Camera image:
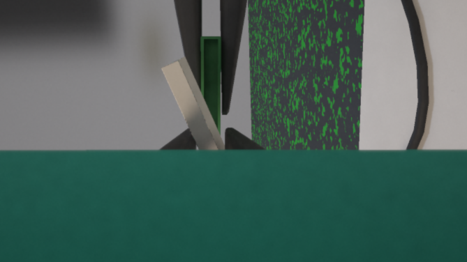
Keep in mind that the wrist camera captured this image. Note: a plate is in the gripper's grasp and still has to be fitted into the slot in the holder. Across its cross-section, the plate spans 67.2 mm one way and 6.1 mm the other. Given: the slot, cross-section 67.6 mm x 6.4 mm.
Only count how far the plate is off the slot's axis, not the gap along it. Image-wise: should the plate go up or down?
Up
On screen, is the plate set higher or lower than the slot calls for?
lower
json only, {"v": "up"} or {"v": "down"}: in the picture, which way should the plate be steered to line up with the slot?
{"v": "up"}
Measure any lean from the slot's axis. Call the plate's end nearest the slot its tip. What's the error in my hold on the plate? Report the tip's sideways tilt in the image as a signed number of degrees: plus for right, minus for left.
-2.3°
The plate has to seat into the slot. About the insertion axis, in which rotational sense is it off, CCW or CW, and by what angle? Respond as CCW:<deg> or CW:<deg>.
CCW:23.9
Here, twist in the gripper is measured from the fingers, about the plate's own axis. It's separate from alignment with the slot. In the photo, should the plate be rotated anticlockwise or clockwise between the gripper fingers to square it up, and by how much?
It should be rotated 23.9° clockwise between the fingers.
